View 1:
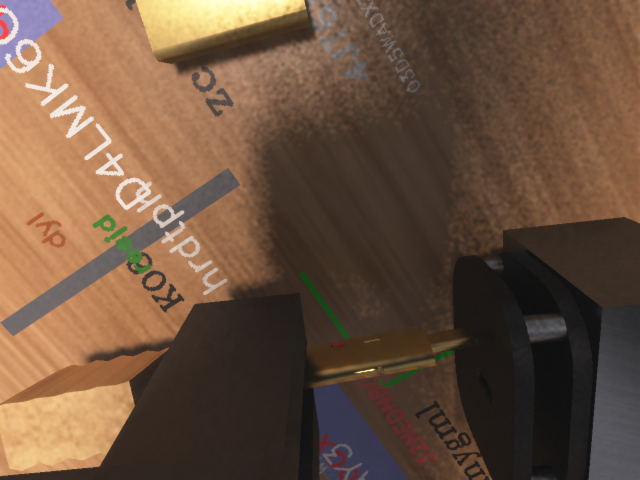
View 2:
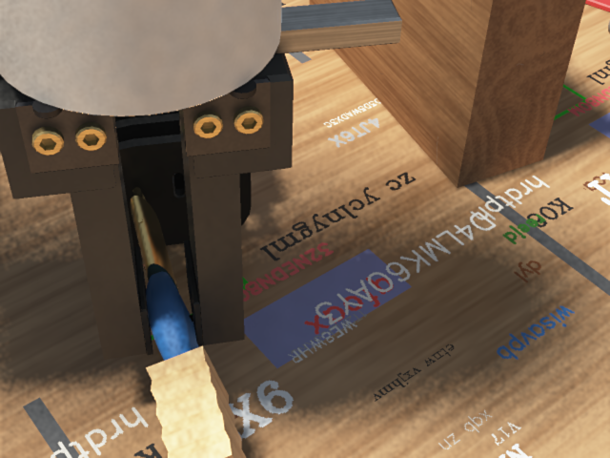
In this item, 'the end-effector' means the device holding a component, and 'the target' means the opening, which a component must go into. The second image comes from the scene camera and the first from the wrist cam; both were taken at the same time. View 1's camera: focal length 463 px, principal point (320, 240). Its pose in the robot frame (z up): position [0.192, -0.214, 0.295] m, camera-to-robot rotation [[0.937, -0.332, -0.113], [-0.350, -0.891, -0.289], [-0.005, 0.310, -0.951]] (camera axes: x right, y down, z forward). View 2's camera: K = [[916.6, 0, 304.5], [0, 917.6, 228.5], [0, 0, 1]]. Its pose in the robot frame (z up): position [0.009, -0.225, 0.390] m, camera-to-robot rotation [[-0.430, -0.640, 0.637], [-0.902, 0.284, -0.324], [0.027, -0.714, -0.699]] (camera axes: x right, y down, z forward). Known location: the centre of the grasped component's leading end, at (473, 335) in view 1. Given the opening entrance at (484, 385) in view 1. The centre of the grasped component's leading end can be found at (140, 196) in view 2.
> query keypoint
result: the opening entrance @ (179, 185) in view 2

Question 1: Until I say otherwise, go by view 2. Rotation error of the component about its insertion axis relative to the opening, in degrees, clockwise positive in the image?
-14.1

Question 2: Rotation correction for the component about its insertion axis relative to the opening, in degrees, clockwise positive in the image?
+14.1

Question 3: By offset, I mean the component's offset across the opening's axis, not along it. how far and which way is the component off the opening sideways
11.6 mm left

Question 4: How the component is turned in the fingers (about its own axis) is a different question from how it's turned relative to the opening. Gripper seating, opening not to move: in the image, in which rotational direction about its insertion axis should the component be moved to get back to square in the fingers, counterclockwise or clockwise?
Clockwise

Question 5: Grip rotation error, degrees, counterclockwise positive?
+14.0°

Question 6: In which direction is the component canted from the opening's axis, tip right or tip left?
Left
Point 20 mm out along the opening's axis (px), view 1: (390, 393)
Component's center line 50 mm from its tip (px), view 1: (239, 378)
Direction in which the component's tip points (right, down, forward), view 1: [0.98, -0.20, -0.07]
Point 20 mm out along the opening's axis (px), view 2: (187, 233)
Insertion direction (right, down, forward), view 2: [-0.20, -0.69, 0.70]
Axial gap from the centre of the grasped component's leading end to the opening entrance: 1.9 mm
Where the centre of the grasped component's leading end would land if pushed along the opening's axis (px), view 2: (139, 192)
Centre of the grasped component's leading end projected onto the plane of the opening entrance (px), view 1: (482, 334)

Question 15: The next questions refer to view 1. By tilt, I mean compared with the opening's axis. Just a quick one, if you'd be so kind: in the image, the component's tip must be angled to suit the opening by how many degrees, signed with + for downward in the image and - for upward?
+4.4°

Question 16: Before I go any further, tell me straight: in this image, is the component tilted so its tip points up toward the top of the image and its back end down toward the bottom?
Yes
